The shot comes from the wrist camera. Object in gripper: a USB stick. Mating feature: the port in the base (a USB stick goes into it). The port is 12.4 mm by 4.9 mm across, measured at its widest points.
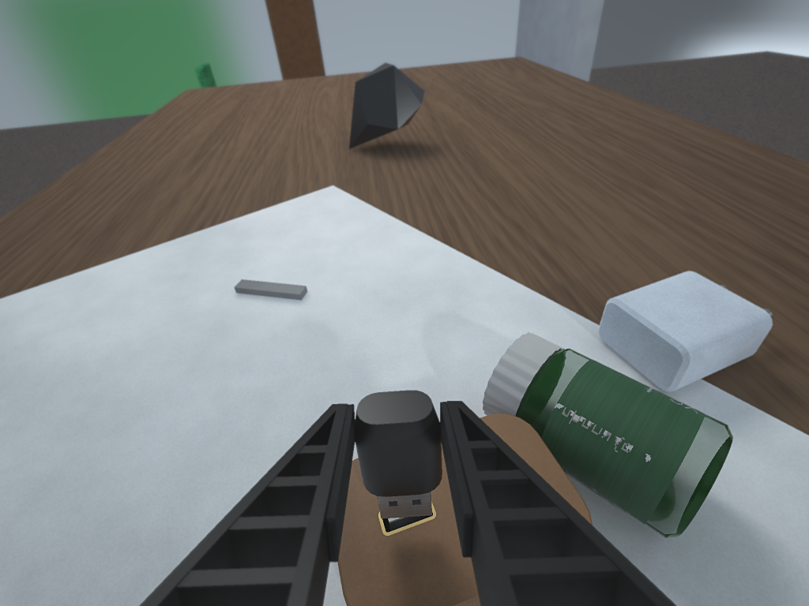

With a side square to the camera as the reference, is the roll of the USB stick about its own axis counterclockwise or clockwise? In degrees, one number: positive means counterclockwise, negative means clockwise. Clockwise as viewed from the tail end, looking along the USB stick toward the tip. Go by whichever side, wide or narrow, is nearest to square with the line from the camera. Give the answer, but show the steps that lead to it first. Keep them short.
Across its tip, its midline runs from (381, 510) to (431, 506)
Square to the camera, that would run from (381, 512) to (431, 505)
So it's rolled about 5° clockwise
So: -5
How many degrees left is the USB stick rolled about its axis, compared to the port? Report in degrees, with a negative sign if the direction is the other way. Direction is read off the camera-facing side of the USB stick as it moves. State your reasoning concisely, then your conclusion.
Across its tip, its midline runs from (381, 510) to (431, 506)
Matched to the port, that would run from (381, 516) to (430, 500)
So it's rolled about 16° left
So: +16
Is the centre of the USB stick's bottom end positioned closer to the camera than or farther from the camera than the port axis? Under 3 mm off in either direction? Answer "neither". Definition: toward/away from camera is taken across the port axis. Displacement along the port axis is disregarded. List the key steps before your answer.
Tip at (406, 508), port at (407, 514)
Gap along the axis ≈ 7.5 mm
Pushed straight in, it lands at (408, 522)
Its miss has a component of 8.3 px closer to the camera
Scale that way ≈ 4.12 px/mm
Offset = 8.3 / 4.12 = 2.0 mm
So: neither
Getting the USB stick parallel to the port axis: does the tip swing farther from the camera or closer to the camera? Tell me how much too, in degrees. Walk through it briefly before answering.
Tip at (406, 508)
30 mm back along its center line: (396, 418)
If it were straight, that would be at (396, 434)
The difference has a component of 16.2 px farther from the camera
At about 4.36 px/mm, that's 16.2 / 4.36 = 3.7 mm
Its tail end leans asin(3.7 / 30) = 7° that way, so its tip points closer to the camera
So: Farther, 7 degrees
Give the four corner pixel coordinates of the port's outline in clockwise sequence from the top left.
(380, 513), (426, 497), (433, 515), (386, 533)
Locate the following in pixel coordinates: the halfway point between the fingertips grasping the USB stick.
(397, 418)
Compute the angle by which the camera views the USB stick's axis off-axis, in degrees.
32 degrees
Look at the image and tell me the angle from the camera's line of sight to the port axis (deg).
25 degrees
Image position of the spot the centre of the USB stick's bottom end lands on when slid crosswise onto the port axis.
(405, 500)
